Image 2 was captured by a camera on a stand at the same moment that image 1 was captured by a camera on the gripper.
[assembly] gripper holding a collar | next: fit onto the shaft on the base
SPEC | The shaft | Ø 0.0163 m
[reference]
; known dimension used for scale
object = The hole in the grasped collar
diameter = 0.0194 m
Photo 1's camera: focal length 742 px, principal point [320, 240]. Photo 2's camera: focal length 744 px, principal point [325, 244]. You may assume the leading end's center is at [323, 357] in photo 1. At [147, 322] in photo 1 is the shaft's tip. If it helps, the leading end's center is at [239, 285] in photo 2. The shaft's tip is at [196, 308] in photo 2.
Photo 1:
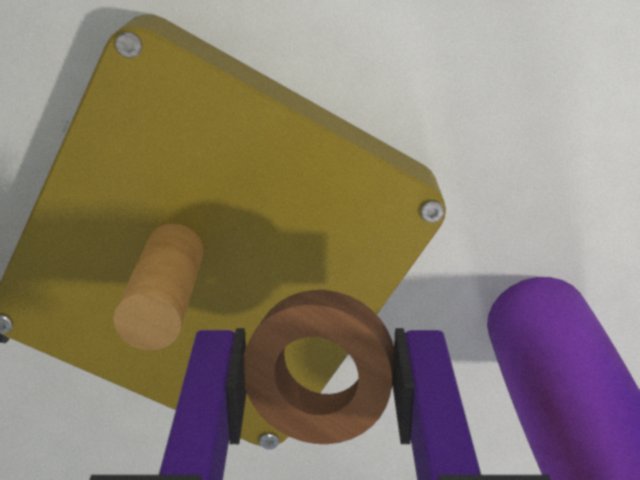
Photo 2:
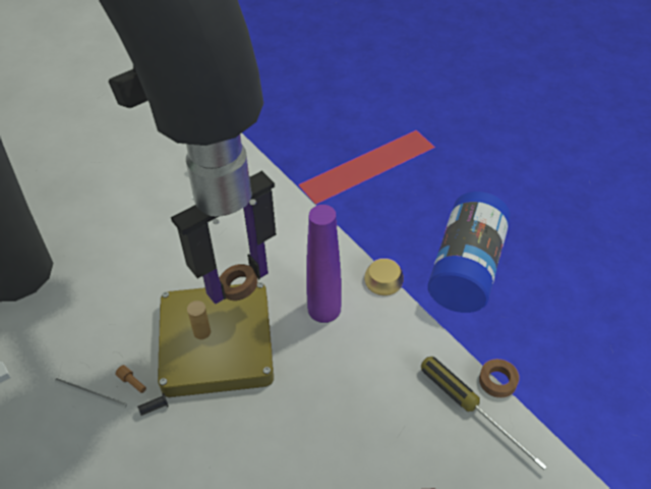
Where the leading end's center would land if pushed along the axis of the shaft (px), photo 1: [323, 344]
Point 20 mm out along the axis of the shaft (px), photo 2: [192, 294]
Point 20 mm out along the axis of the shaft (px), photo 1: [128, 372]
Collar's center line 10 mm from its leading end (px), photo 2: [236, 278]
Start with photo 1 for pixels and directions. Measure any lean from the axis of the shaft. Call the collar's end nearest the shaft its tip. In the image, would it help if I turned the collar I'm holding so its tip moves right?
No
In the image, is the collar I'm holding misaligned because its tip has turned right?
Yes
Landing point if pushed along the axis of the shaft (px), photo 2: [240, 289]
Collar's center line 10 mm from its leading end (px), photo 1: [316, 375]
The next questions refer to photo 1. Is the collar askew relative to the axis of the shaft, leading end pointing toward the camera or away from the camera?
Away
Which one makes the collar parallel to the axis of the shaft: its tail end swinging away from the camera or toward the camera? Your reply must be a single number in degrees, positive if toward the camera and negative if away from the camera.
-9
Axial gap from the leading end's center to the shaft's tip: 5.3 mm
